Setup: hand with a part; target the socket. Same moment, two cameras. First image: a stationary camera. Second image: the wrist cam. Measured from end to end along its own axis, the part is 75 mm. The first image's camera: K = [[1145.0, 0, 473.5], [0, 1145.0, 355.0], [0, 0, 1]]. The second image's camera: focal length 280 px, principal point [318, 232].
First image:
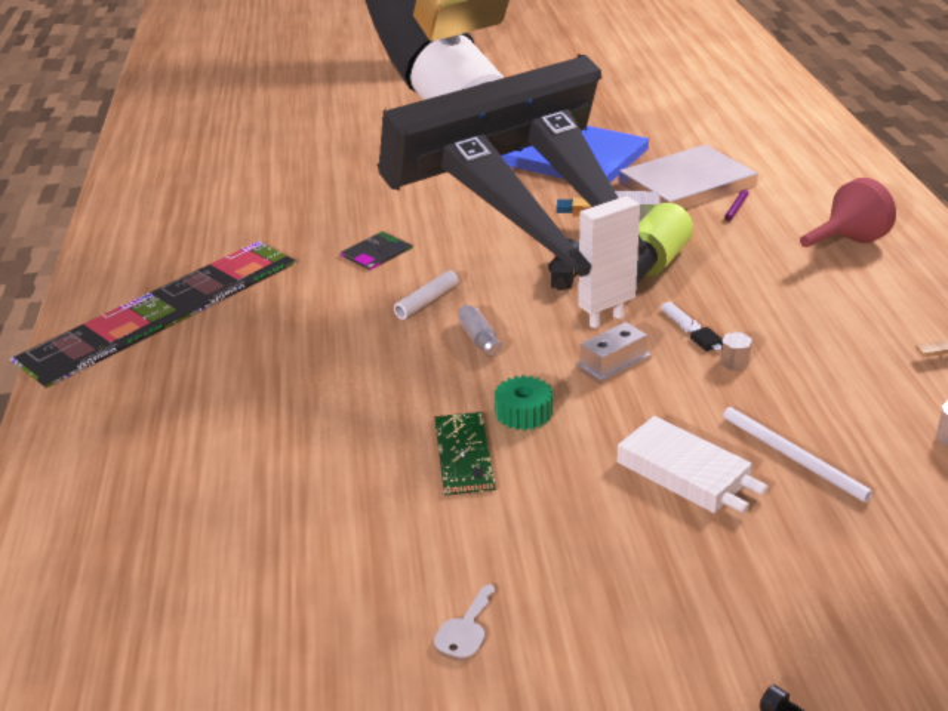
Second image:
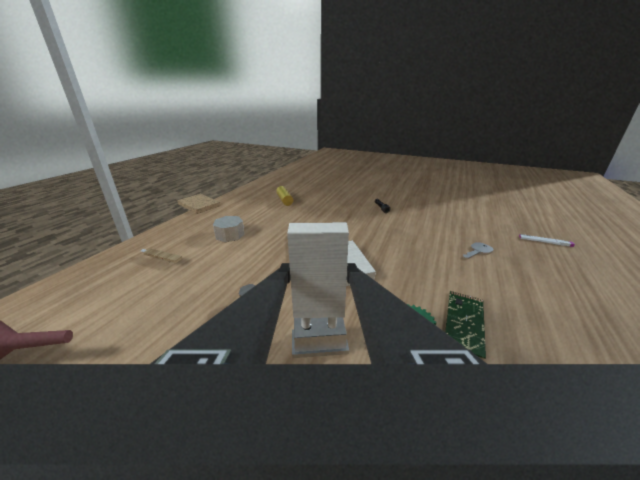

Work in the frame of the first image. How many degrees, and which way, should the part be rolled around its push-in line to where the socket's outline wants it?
4.9° counterclockwise.

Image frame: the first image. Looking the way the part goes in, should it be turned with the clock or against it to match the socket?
Against it

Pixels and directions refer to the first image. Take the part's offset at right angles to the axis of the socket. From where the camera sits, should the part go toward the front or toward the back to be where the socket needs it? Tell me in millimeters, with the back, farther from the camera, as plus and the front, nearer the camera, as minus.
-6.5 mm

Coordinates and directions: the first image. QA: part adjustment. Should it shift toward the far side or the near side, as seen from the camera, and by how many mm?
Near side, 6.5 mm

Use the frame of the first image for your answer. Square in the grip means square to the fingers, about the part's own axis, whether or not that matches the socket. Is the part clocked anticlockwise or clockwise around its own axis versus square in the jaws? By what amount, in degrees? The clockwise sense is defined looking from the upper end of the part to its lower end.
0.0°
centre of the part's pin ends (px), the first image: [606, 321]
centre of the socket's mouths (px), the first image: [613, 338]
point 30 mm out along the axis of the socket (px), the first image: [615, 296]
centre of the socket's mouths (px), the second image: [319, 325]
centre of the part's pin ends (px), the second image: [319, 325]
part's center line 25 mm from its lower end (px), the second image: [318, 297]
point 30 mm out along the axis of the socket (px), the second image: [319, 293]
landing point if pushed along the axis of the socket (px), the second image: [319, 334]
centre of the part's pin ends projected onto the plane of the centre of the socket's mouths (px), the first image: [606, 332]

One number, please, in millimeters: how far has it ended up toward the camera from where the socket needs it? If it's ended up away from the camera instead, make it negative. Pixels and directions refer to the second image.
+8.1 mm
